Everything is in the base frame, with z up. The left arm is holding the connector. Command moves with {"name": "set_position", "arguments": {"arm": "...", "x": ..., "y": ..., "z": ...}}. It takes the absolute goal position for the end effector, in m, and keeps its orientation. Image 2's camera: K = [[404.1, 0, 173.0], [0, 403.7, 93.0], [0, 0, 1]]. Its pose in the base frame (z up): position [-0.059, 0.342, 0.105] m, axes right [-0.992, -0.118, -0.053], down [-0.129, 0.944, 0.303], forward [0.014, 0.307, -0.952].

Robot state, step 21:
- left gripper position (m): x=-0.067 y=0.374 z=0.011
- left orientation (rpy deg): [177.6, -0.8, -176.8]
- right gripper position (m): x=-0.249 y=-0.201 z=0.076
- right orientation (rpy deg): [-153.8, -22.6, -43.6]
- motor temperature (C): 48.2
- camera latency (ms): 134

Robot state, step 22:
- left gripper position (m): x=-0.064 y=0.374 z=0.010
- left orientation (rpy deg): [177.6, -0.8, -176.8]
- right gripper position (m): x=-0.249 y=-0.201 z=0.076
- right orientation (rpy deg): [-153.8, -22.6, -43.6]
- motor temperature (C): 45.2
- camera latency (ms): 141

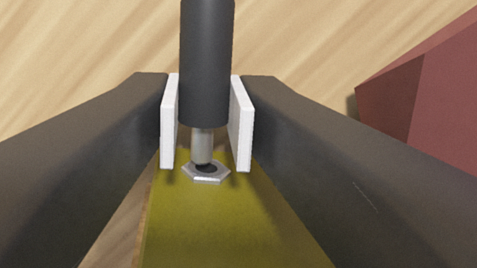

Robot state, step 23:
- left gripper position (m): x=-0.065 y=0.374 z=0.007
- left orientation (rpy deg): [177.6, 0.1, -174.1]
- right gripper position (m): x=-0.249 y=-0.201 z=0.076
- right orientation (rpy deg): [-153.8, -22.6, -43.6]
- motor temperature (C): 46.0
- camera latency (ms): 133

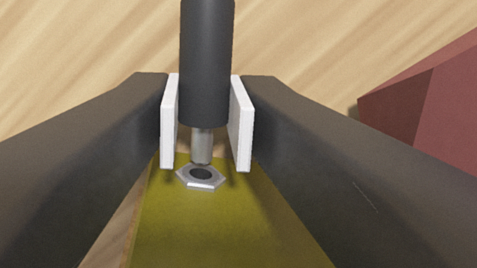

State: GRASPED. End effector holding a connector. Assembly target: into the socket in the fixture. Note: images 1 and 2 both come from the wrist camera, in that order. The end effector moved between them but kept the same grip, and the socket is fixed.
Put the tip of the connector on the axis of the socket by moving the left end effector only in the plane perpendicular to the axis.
{"name": "set_position", "arguments": {"arm": "left", "x": -0.065, "y": 0.374, "z": 0.010}}
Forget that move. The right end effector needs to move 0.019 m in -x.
{"name": "set_position", "arguments": {"arm": "right", "x": -0.268, "y": -0.201, "z": 0.076}}
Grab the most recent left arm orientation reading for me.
[177.6, 0.1, -174.1]
